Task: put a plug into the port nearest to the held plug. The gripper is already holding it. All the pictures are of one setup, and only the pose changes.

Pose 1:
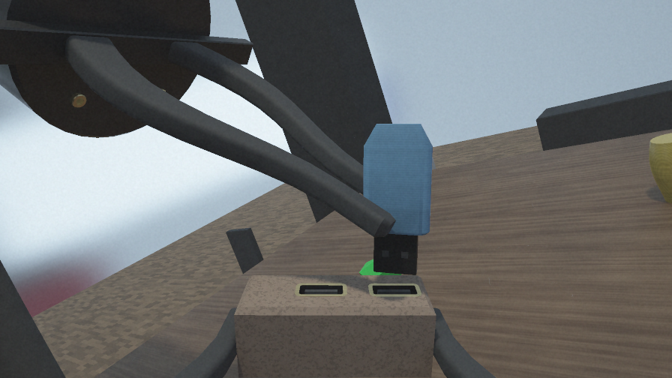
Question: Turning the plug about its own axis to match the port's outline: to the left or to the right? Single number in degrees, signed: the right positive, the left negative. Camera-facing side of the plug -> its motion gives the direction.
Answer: 13
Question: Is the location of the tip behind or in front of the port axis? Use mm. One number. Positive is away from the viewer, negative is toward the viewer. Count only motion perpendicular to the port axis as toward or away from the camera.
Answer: -1.5
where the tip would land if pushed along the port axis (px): [394, 292]

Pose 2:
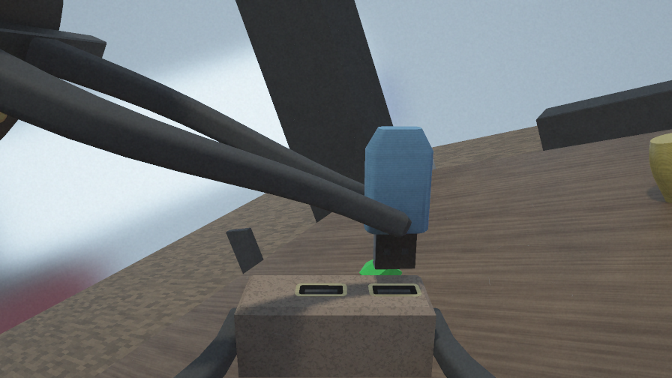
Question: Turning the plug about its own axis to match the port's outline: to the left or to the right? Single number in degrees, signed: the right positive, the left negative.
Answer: -4
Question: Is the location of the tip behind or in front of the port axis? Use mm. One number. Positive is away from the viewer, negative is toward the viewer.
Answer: 4.6
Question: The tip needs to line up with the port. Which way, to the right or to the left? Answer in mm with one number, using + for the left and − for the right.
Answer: -0.5
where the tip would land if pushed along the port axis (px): [393, 282]
